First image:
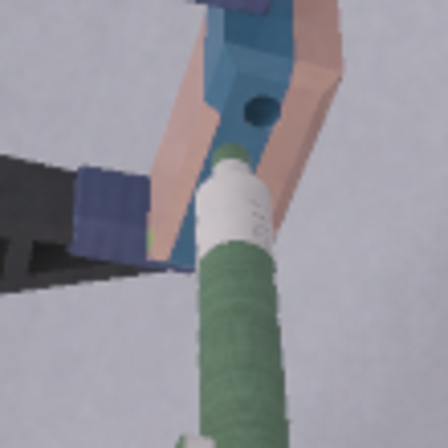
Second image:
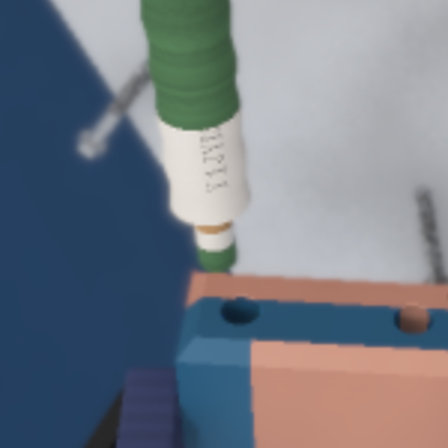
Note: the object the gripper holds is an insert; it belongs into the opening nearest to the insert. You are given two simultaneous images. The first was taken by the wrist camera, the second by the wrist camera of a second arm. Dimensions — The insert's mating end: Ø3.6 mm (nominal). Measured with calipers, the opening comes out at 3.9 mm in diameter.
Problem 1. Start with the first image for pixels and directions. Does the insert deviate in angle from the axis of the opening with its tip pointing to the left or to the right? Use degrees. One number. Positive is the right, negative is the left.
-1

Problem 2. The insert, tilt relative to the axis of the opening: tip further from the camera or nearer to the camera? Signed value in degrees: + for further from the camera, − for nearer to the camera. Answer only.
2

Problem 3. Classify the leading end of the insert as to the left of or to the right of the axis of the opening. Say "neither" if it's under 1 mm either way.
left

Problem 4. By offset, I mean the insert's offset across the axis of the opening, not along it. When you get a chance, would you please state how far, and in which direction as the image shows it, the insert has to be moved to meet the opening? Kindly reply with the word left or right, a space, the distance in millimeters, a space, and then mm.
right 3 mm

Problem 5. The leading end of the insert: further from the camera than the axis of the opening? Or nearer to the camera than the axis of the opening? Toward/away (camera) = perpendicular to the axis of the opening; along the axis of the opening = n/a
nearer
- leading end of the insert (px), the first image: (230, 157)
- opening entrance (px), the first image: (262, 112)
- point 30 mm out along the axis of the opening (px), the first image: (267, 305)
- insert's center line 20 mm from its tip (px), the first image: (237, 285)
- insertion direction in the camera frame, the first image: [0.00, -0.68, 0.73]
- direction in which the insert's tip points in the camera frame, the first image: [-0.03, -0.66, 0.75]
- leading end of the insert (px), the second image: (218, 260)
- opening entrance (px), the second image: (240, 309)
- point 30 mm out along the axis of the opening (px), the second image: (225, 68)
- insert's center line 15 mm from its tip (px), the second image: (202, 133)
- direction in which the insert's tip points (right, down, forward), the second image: [0.05, 0.72, 0.69]
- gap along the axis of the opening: 11 mm
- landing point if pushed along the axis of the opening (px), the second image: (224, 336)
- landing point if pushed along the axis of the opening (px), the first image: (230, 94)

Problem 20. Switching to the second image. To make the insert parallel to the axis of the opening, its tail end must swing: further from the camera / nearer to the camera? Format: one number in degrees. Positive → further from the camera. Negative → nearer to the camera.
-1

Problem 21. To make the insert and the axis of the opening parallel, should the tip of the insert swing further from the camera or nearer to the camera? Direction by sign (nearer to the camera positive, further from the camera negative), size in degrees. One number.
-1
